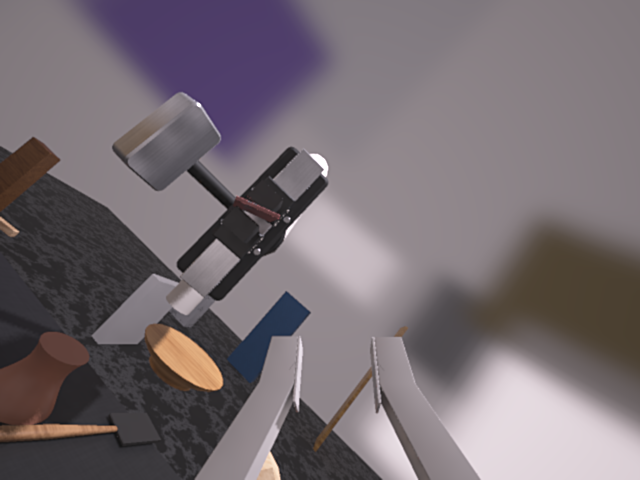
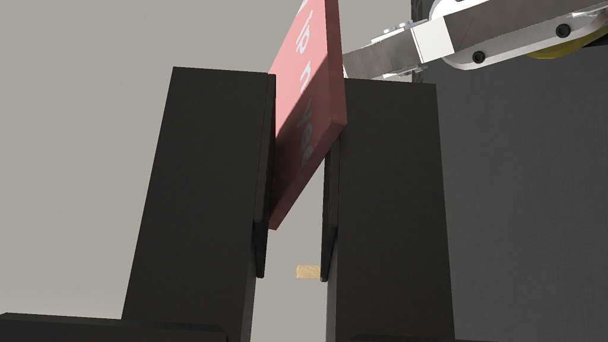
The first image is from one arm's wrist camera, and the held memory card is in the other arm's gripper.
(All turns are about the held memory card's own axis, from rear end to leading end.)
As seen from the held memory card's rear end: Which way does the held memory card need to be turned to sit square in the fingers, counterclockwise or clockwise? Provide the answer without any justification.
Counterclockwise

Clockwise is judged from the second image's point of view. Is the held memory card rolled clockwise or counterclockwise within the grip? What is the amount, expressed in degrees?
Clockwise, 19.4°

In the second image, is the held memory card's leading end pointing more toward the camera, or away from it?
Away

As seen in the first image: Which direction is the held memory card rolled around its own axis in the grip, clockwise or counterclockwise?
Counterclockwise

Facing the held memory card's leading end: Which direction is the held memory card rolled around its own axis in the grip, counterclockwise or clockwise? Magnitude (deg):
Counterclockwise, 19.4°
